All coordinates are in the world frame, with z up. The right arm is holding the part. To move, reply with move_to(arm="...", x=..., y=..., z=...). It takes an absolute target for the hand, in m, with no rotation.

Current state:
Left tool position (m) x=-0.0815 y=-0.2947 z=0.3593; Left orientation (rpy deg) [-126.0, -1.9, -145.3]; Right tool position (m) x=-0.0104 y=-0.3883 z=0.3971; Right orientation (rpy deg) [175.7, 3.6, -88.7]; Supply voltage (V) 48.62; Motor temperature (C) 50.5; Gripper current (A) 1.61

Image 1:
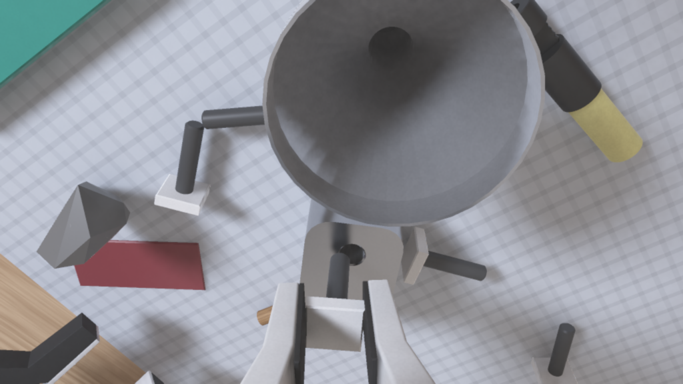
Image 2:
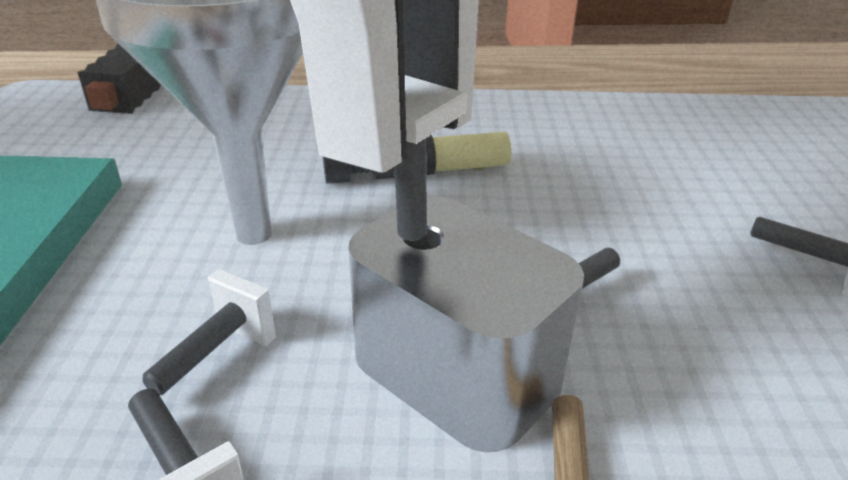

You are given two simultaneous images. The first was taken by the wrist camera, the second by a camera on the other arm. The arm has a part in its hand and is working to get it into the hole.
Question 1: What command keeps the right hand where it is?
move_to(arm="right", x=-0.0104, y=-0.3883, z=0.3971)

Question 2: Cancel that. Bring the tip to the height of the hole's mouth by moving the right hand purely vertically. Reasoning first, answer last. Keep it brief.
Now at x=-0.0104 y=-0.3883 z=0.3971
Move by x=0.0000 y=0.0000 z=-0.0032
x: -0.0104 + 0.0000 = -0.0104
y: -0.3883 + 0.0000 = -0.3883
z: 0.3971 - 0.0032 = 0.3939
Final answer: move_to(arm="right", x=-0.0104, y=-0.3883, z=0.3939)
